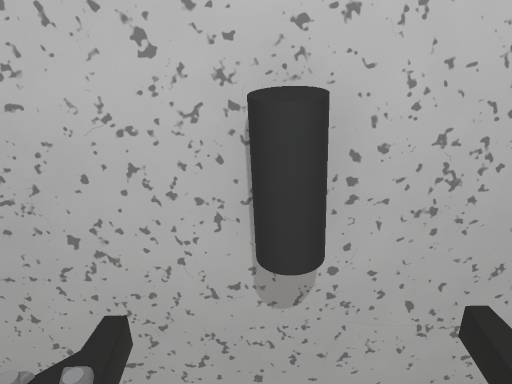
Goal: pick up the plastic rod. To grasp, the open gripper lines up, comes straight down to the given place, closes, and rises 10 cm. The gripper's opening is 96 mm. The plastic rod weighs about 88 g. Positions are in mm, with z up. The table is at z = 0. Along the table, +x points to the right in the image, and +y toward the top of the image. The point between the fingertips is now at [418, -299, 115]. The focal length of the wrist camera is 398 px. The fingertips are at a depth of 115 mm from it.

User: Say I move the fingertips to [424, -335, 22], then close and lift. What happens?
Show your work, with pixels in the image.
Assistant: Open fingertips: [199, 254] and [377, 249]
Their height above the table: 22 mm
Way in: clear.
The fingers overlap it by 15 mm from their tips.
Width at the pads: 36 mm
Once gripped, the pads press on it about 15° from head-on.
Weight: about 88 g
Center of mass: [289, 181], 42 mm horizontally from the middle of where it's gripped
The pads can hold that.
Answer: It's held firmly, and lifts cleanly.
